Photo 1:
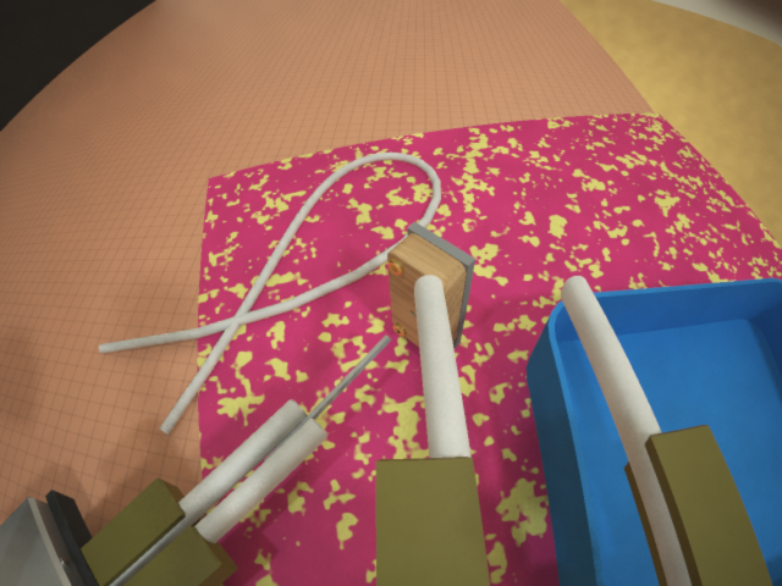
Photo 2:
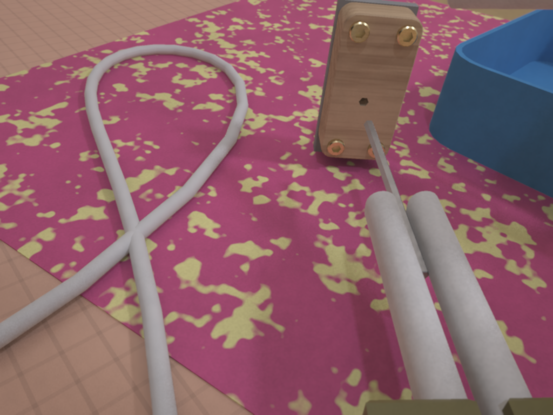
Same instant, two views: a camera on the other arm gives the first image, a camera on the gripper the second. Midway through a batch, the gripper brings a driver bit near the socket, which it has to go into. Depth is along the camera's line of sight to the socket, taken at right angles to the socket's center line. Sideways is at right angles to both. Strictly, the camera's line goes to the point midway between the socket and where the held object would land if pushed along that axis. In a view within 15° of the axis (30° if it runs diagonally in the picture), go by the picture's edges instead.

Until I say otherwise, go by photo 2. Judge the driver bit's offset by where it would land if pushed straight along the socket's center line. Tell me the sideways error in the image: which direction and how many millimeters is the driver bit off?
Left, 1.0 mm

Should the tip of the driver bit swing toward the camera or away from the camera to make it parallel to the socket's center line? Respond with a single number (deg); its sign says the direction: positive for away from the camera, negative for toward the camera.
2.6

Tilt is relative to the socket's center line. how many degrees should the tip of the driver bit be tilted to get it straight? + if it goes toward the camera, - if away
-2.6°

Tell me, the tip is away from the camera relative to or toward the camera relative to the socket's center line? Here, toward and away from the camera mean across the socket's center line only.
away

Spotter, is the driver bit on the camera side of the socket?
No

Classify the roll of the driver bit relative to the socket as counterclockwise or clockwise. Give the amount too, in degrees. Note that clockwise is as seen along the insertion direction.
Can't tell exactly from this view: somewhere between 15.0° clockwise and 14.0° counterclockwise. I'd look again from closer, or from another side.
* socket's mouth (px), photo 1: (412, 313)
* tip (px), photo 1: (388, 337)
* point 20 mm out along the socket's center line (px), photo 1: (378, 347)
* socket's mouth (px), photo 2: (363, 102)
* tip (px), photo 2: (368, 123)
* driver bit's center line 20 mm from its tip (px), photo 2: (380, 158)
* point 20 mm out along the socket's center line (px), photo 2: (373, 129)
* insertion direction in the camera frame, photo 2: [-0.02, -0.64, 0.77]
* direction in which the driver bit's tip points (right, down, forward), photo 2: [-0.04, -0.67, 0.74]
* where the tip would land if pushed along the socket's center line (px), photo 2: (361, 104)
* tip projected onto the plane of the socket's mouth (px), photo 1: (411, 314)
